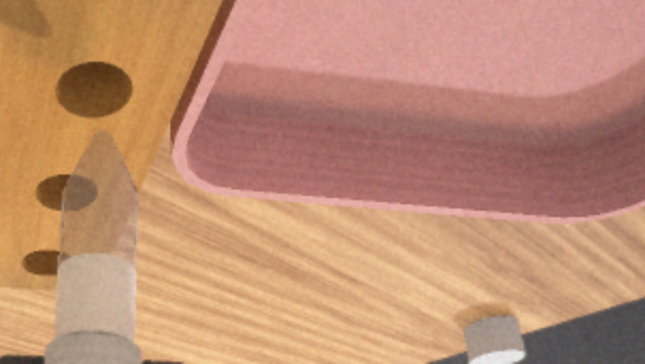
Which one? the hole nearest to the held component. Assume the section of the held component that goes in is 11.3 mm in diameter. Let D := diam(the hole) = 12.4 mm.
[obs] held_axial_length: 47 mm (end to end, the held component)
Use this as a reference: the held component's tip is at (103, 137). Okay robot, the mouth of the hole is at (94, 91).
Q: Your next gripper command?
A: Swing the held component's back end 4° to the right, pivoting on its leading end. Shift the held component 1.2 mm to the left and 2.5 mm away from the viewer. Then push it straight in.
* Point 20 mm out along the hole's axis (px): (97, 200)
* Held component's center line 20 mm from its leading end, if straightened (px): (106, 253)
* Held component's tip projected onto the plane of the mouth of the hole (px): (101, 79)
